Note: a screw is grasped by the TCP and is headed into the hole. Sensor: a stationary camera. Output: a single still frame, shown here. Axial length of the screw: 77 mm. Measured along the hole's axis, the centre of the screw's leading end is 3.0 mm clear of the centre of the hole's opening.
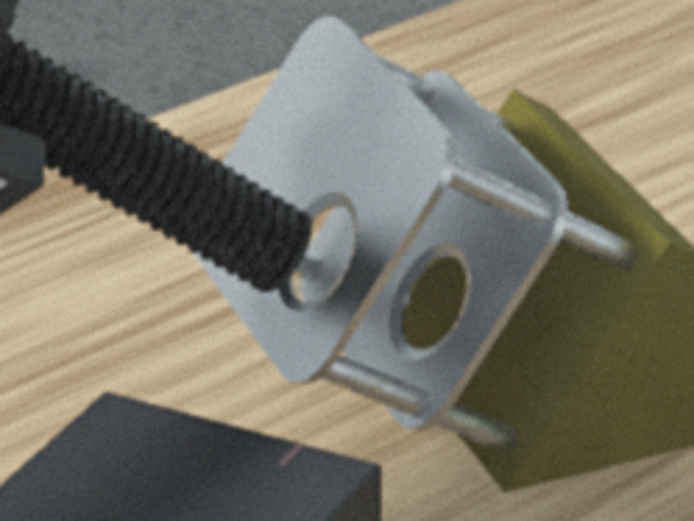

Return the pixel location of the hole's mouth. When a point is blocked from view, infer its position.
[316, 251]
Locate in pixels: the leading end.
[286, 254]
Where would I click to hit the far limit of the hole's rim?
[291, 240]
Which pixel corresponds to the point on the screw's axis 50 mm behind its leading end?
[36, 106]
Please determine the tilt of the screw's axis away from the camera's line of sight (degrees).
67°
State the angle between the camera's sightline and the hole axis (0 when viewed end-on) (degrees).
58°
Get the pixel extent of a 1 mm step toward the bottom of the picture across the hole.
5.9
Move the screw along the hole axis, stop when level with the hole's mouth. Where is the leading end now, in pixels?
[300, 260]
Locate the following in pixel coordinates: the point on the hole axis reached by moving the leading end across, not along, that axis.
[302, 245]
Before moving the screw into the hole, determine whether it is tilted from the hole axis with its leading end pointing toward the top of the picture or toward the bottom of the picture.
Down
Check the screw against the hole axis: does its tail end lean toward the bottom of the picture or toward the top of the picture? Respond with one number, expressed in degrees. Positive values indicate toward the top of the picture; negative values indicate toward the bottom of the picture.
+7
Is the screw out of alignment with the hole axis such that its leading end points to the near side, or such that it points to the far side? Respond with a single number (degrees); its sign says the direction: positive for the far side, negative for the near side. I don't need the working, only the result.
-8
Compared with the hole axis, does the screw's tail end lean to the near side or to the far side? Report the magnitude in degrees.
Far side, 8°
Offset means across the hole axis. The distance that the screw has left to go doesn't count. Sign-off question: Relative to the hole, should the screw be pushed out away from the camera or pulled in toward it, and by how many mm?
In toward the camera, 4 mm
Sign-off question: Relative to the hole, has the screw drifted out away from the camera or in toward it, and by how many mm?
Out away from the camera, 4 mm
